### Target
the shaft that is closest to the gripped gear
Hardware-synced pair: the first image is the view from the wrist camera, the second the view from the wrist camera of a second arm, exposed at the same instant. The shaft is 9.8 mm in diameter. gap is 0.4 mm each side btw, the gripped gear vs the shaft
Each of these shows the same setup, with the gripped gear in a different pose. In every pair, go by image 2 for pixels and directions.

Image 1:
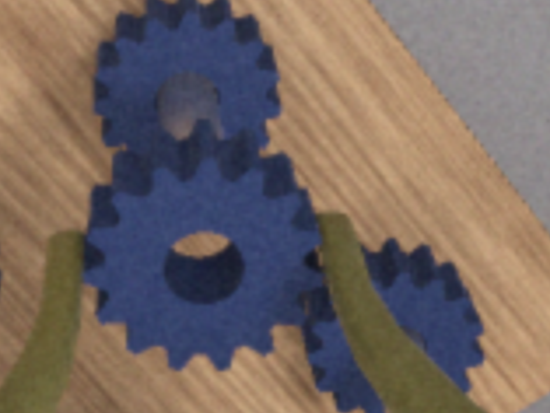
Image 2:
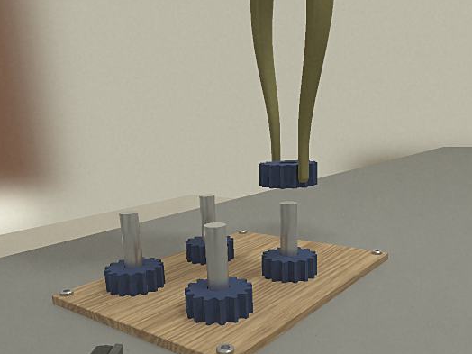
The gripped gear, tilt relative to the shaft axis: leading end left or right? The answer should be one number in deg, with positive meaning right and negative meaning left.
0

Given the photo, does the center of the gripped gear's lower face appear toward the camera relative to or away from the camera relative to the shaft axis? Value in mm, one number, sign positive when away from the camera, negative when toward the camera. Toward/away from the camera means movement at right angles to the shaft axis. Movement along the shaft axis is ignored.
0.0

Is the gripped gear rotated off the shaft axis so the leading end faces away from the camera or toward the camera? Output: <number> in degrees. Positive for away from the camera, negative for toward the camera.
0
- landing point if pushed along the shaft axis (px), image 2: (288, 202)

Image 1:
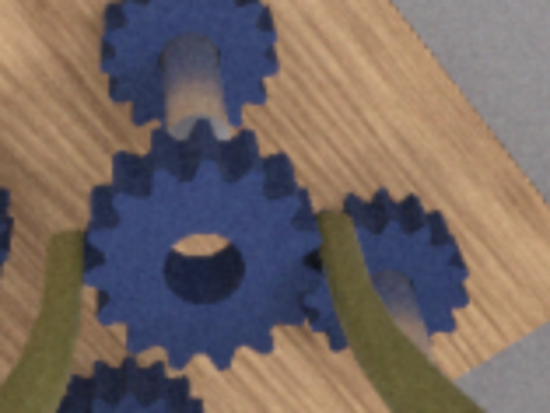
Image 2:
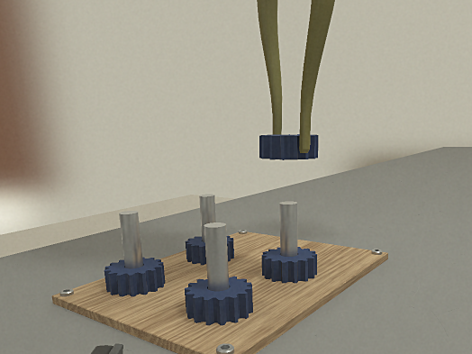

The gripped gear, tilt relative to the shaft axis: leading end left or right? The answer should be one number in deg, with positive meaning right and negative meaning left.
-1

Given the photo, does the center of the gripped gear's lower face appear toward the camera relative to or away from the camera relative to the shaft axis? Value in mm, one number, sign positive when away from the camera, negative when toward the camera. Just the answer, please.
1.4

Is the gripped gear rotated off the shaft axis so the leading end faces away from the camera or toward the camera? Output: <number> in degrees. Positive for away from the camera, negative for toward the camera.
0
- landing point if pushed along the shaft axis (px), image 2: (289, 202)

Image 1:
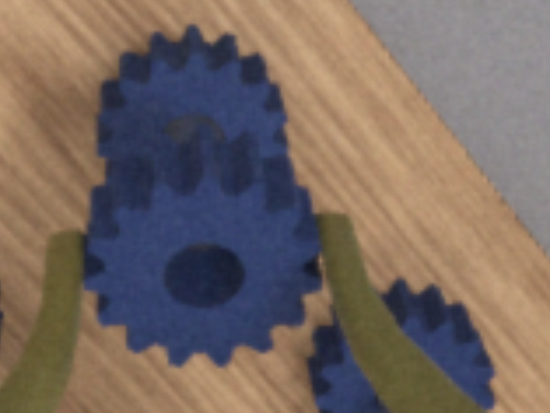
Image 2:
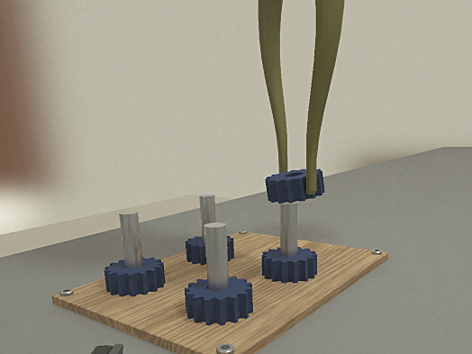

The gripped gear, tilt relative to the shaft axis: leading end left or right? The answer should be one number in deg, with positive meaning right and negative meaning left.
7

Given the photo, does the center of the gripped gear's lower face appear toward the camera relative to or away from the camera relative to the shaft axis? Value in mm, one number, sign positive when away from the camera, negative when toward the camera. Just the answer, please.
2.3

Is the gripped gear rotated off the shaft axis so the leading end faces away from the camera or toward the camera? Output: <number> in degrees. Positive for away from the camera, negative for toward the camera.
3
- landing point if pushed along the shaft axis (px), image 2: (296, 202)

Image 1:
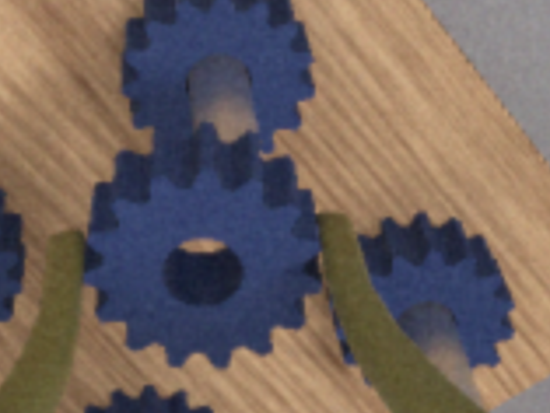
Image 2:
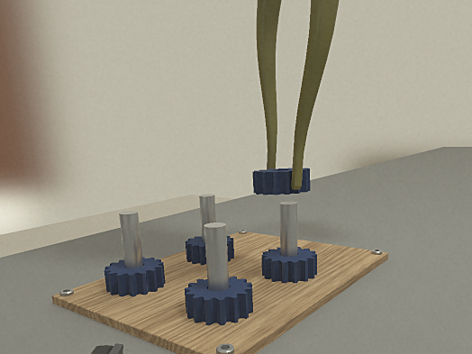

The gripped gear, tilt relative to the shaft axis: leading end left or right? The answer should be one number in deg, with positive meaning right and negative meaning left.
1

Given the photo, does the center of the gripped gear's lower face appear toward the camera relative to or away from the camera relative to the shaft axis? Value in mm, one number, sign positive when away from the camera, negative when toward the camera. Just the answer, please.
3.6

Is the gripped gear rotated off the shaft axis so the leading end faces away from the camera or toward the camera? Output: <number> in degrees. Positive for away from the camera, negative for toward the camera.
-2
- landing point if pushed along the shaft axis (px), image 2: (282, 201)

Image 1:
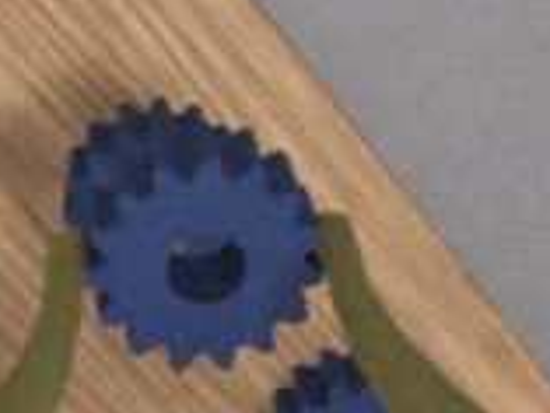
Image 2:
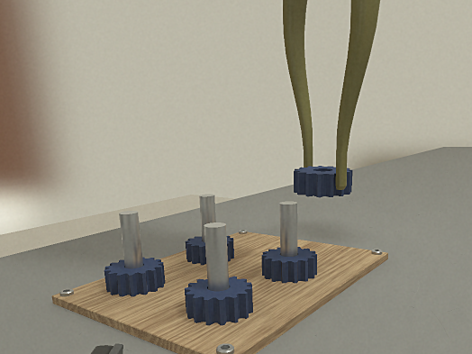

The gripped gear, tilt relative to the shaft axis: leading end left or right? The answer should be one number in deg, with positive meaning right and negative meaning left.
-1

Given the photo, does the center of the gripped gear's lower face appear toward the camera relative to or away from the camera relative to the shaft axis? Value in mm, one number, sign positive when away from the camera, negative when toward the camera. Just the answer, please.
2.8

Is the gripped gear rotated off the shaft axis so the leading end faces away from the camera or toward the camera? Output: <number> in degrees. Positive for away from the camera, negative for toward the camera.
2
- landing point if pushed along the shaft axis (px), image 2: (322, 201)

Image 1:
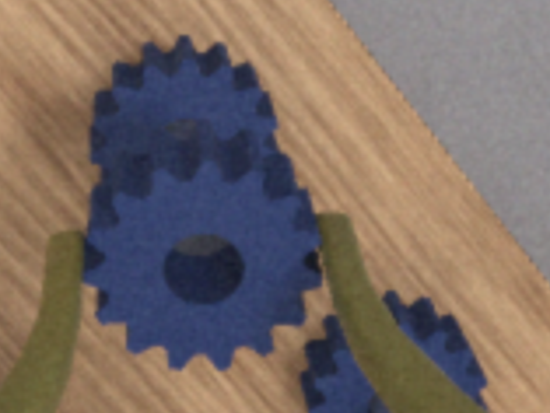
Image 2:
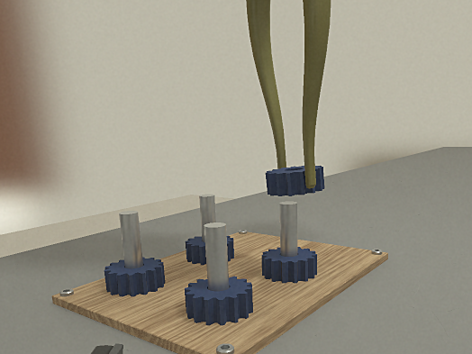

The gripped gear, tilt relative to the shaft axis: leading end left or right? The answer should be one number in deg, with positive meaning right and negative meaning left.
4

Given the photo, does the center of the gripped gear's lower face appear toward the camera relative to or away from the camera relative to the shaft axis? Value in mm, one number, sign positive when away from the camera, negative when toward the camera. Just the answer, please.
1.9
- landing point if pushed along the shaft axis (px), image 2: (295, 202)
